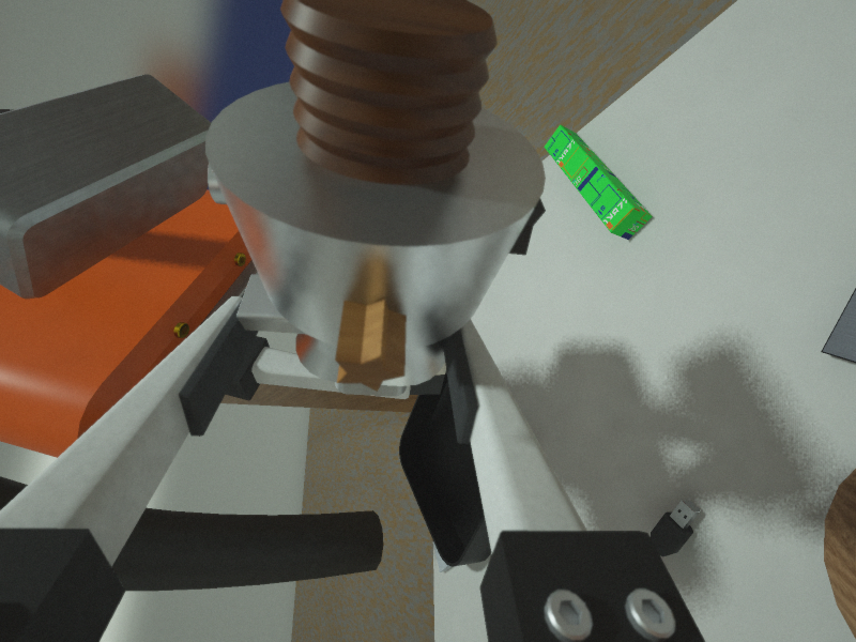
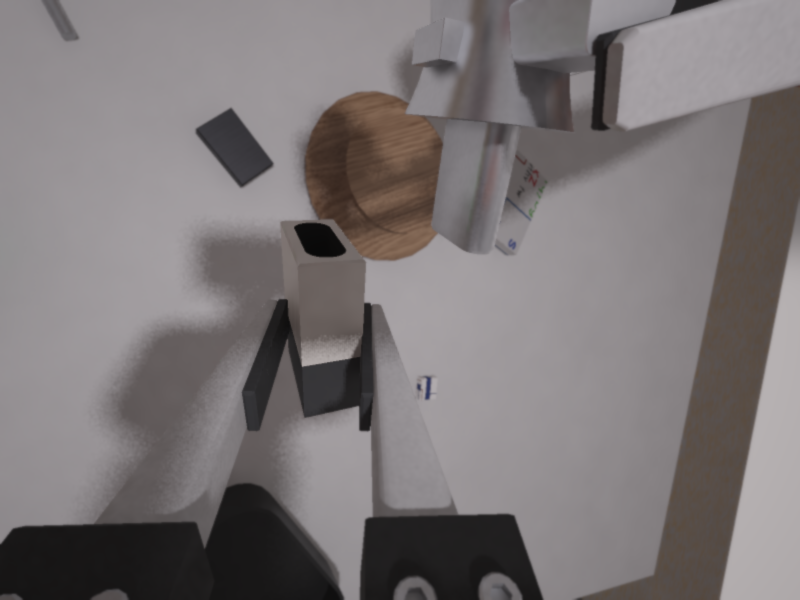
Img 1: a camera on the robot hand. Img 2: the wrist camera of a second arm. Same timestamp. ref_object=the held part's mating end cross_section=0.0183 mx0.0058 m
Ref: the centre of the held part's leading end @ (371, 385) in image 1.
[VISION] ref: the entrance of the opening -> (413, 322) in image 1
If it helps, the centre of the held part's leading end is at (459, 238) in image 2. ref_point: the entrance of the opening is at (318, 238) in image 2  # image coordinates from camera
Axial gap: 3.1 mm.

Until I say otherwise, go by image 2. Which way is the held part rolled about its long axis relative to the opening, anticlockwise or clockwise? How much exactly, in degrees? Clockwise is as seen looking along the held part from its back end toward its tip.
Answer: 3° clockwise

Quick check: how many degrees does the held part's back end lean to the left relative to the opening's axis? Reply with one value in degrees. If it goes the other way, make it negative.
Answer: -1

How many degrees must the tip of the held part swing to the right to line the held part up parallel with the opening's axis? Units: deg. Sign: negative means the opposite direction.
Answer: 1

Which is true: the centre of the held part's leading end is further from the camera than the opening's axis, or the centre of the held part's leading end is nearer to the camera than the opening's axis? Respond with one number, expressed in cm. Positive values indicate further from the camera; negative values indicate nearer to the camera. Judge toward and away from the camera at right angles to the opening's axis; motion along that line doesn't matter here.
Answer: -0.2

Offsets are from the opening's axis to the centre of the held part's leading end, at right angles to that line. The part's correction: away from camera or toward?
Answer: Away from the camera.

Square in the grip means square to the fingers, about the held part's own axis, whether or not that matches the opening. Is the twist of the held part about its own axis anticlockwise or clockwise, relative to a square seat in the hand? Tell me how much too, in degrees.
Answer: 0°

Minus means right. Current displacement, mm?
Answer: -27 mm

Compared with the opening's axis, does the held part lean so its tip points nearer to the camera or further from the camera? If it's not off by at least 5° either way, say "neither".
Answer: neither

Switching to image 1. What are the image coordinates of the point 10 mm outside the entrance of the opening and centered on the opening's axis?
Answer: (415, 300)

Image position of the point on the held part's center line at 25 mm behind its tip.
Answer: (374, 328)

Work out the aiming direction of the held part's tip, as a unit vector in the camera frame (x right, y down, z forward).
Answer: [-0.14, 0.61, 0.78]

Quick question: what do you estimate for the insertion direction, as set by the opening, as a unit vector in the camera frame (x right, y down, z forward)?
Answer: [-0.10, 0.64, 0.76]

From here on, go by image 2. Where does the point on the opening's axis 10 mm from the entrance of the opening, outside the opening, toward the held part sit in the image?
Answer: (317, 185)

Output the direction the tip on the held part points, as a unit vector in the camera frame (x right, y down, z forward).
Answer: [-0.11, 0.90, 0.43]

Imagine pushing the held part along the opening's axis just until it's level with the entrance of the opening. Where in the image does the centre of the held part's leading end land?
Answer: (456, 253)

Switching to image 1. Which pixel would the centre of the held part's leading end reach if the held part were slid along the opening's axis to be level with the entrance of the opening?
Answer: (371, 391)

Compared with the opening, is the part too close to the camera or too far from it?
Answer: Too close

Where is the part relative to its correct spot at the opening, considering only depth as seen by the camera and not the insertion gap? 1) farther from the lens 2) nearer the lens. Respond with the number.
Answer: 2

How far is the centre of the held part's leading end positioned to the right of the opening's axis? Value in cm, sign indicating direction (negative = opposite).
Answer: -1.1

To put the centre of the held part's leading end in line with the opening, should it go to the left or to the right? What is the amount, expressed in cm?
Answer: 1.1 cm right
